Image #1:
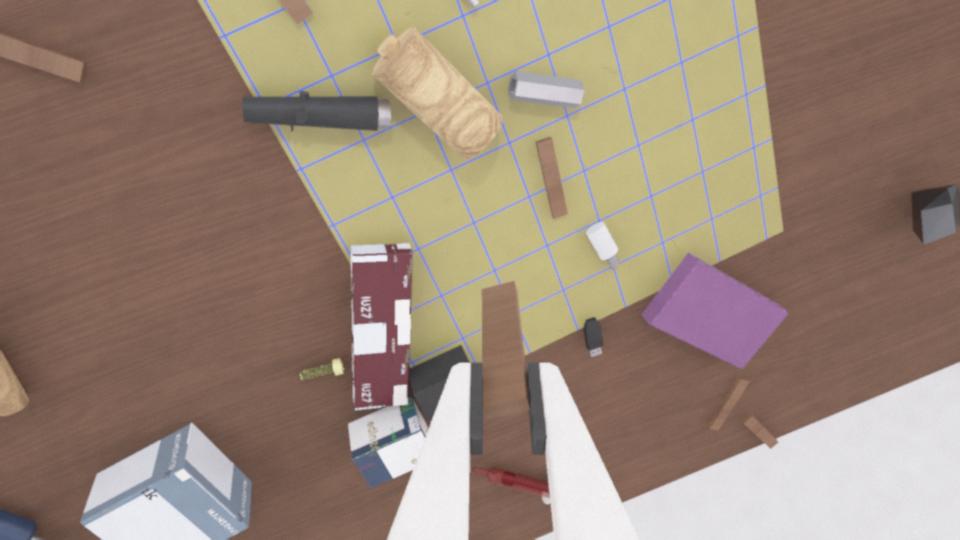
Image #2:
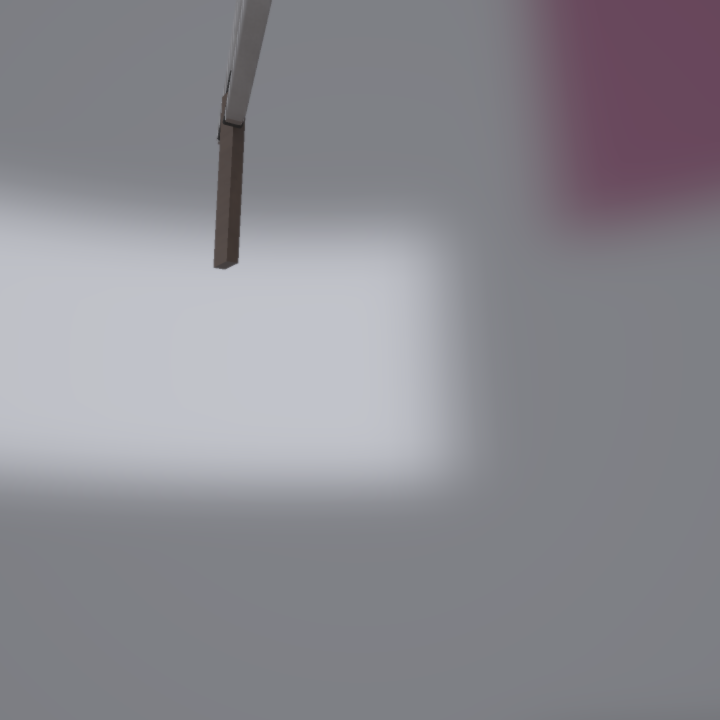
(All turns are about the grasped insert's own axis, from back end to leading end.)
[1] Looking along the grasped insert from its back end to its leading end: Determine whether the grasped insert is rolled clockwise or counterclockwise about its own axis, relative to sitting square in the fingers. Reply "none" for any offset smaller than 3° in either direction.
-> Counterclockwise

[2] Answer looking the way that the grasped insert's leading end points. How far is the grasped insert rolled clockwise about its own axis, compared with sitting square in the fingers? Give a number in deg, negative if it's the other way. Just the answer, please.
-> -16

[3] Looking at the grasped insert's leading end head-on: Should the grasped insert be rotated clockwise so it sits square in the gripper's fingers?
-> No

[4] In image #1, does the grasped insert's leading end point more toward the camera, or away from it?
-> Away
